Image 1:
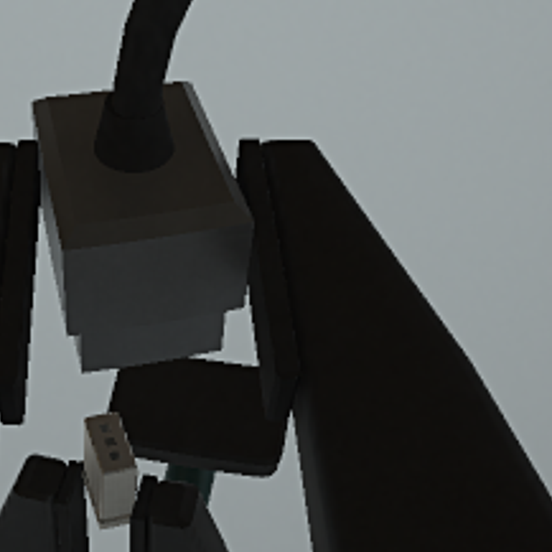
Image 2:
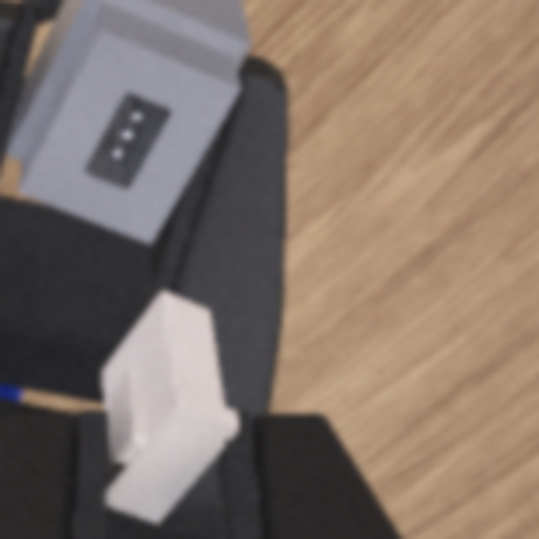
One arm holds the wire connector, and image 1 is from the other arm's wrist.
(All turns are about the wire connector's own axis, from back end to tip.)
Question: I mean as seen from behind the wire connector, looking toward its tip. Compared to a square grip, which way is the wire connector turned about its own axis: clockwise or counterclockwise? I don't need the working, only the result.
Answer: clockwise

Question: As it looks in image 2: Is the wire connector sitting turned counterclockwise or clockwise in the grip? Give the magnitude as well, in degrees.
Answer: clockwise, 30°

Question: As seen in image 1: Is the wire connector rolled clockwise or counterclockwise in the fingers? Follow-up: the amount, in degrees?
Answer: counterclockwise, 30°
